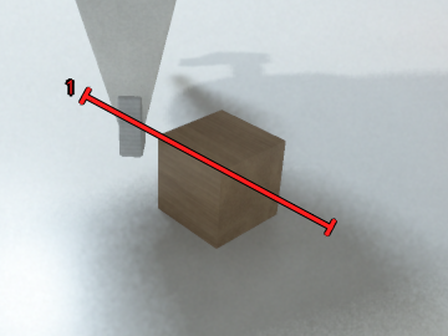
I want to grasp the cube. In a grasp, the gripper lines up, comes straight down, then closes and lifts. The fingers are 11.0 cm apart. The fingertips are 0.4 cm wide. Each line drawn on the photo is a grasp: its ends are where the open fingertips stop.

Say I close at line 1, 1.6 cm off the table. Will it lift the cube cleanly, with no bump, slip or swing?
Yes
